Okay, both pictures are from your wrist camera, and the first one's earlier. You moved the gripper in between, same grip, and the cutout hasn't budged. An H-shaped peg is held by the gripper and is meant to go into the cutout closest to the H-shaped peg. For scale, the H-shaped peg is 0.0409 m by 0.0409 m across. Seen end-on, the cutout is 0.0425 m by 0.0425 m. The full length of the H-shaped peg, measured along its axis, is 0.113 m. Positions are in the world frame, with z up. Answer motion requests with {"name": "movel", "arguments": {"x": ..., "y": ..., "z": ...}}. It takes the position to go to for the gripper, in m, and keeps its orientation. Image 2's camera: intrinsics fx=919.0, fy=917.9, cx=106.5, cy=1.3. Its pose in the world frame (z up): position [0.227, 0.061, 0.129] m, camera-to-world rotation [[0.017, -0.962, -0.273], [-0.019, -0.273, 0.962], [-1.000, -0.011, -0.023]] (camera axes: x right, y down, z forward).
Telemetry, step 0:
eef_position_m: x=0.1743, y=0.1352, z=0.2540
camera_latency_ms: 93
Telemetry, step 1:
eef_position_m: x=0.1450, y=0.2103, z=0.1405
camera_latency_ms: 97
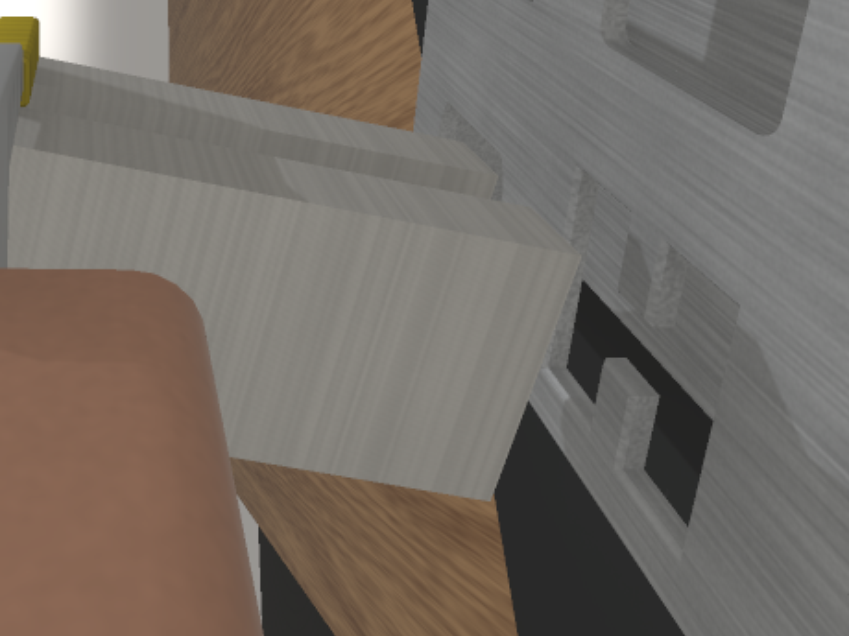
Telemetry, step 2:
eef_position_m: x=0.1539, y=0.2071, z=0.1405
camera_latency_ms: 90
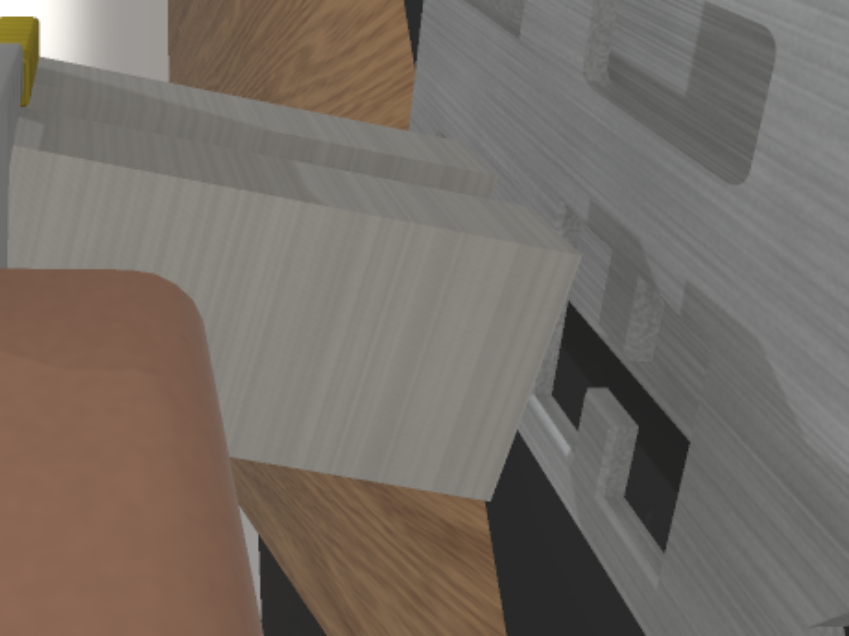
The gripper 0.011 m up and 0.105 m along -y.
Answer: {"name": "movel", "arguments": {"x": 0.1539, "y": 0.1021, "z": 0.1515}}
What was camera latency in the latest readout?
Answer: 90 ms
